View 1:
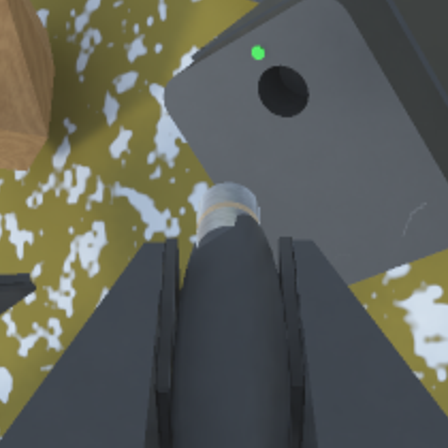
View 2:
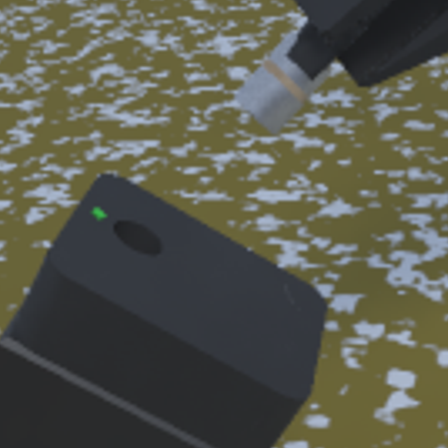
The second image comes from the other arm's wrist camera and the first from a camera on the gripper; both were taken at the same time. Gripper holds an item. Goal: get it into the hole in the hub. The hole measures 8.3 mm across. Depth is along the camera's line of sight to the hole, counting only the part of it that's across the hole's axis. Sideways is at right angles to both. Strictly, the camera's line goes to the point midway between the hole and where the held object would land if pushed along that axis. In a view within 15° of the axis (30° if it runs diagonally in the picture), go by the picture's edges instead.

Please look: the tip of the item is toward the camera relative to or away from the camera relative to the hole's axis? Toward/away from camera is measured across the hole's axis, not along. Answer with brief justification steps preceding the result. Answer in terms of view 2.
View 2: tip at [254, 117], hole at [138, 237]
View 1: tip at [228, 208], hole at [283, 91]
Let g be the gap along the axis, d the offset away from view 2's camera, and s the offset to the right in view 2
s ≈ 6.3 mm
In view 2 it looks 23.0 mm out along the axis: 0.88 g + 0.48 d - 0.01 s = 23.0
In view 1 it looks 15.7 mm out along the axis: 0.51 g - 0.83 d + 0.24 s = 15.7
Solving: g = 26.6 mm, d = -0.7 mm
Answer: toward
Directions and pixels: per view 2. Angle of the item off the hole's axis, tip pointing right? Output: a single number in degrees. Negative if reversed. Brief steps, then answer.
Tip at [254, 117]
10 mm back along its center line: [301, 62]
If it were straight, that would be at [288, 56]
The difference has a component of 15.1 px right
At about 7.31 px/mm, that's 15.1 / 7.31 = 2.1 mm
Its rear end leans asin(2.1 / 10) = 12° that way, so its tip points left
Answer: -12
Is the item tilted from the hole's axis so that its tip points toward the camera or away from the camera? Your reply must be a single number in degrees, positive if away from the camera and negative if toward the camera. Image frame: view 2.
-21
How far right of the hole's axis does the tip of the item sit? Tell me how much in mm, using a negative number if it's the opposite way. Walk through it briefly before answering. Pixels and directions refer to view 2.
Tip at [254, 117], hole at [138, 237]
Gap along the axis ≈ 26.7 mm
Pushed straight in, it lands at [172, 260]
Its miss has a component of 41.2 px right
Scale that way ≈ 6.59 px/mm
Offset = 41.2 / 6.59 = 6.3 mm
Answer: 6.3
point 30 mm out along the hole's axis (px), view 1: [197, 176]
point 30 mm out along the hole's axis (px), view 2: [227, 71]
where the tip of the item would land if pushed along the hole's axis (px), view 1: [299, 129]
